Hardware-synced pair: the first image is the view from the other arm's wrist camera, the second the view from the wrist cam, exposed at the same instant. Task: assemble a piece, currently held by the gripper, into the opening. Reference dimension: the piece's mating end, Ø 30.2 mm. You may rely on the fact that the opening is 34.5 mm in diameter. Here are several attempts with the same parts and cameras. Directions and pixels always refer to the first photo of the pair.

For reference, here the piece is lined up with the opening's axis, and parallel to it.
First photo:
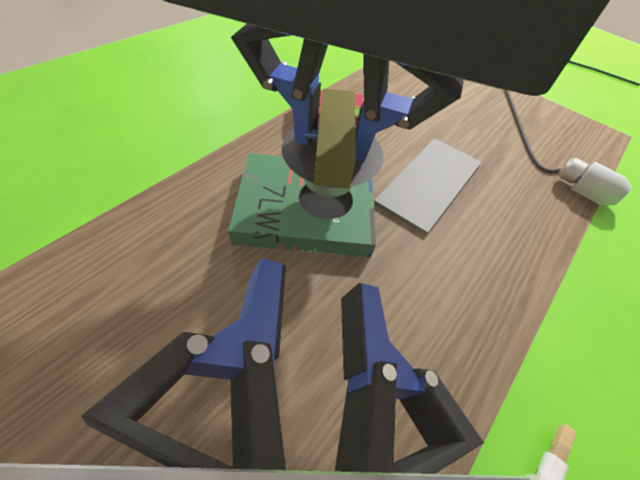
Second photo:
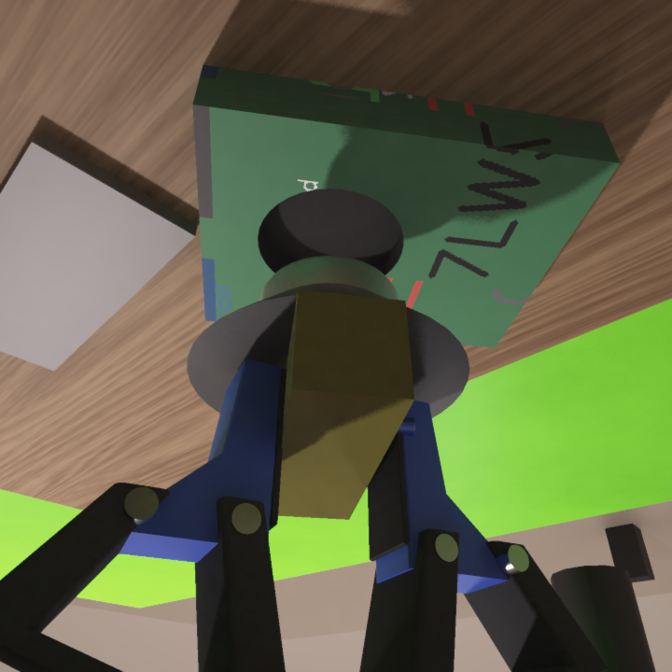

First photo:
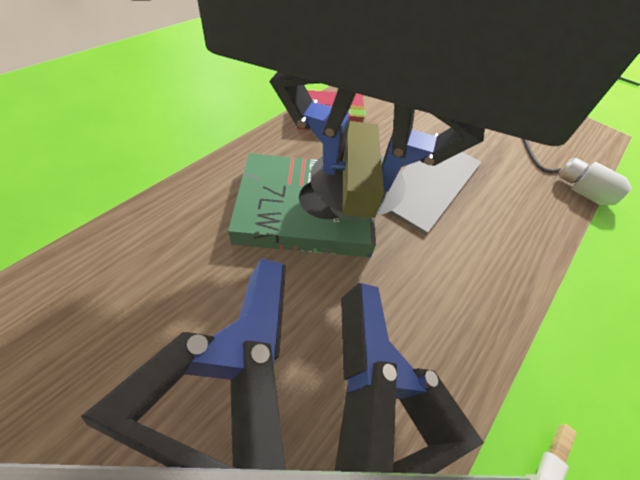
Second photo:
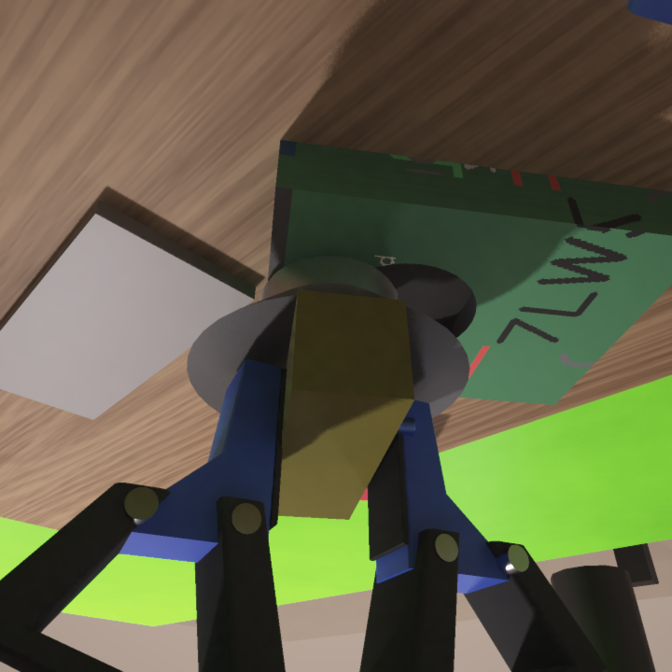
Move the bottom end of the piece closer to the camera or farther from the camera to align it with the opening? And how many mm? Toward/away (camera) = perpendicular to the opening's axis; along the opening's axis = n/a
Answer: farther, 1 mm
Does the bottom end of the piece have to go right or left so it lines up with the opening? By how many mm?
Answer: left, 17 mm
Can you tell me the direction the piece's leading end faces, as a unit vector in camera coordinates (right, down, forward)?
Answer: [-0.09, 0.57, 0.81]

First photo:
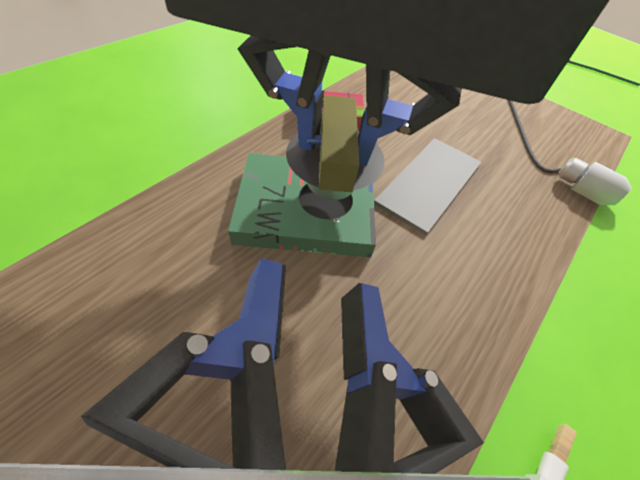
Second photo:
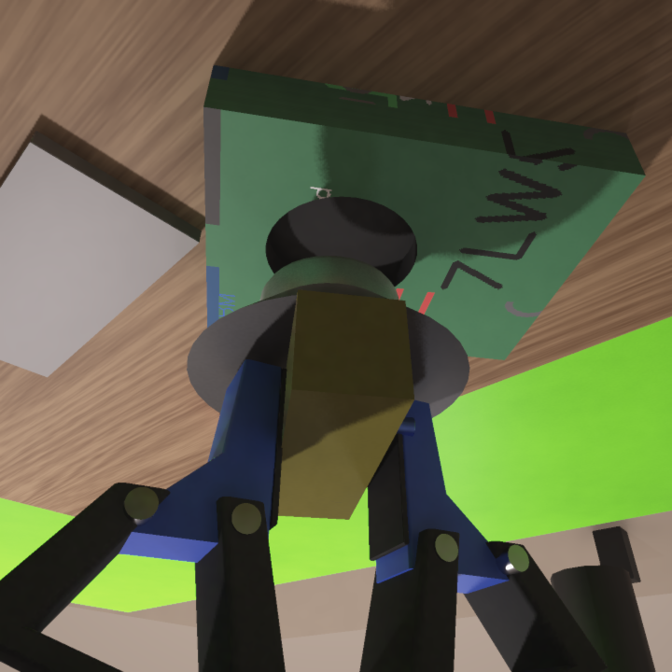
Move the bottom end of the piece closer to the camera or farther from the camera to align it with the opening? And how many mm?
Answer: closer, 3 mm
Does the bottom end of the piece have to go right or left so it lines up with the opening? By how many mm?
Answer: left, 2 mm
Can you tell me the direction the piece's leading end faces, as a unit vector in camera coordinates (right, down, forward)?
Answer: [-0.09, 0.57, 0.81]

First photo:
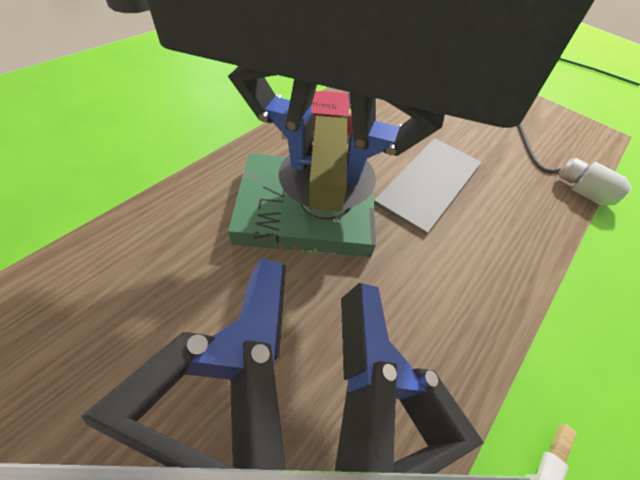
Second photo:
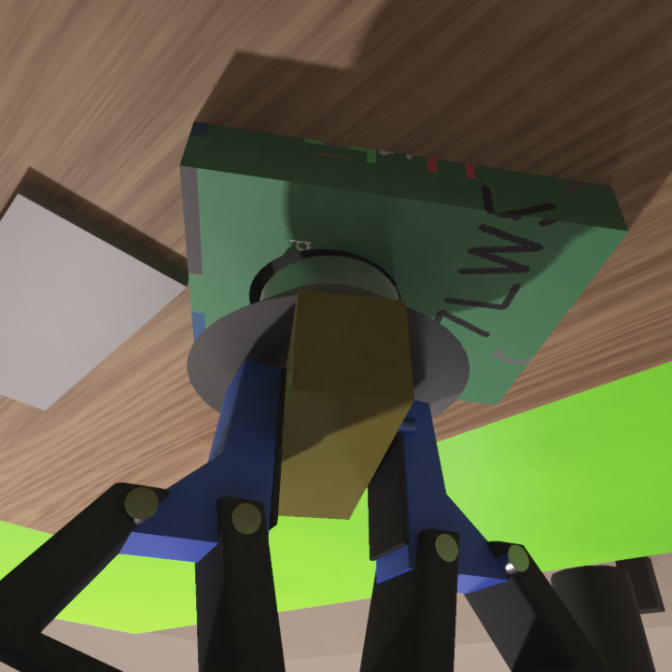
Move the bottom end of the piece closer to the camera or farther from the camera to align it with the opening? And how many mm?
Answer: farther, 4 mm
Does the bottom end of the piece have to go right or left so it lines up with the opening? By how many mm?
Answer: 0 mm
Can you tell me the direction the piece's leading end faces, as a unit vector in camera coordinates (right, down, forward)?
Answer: [-0.05, 0.59, 0.80]
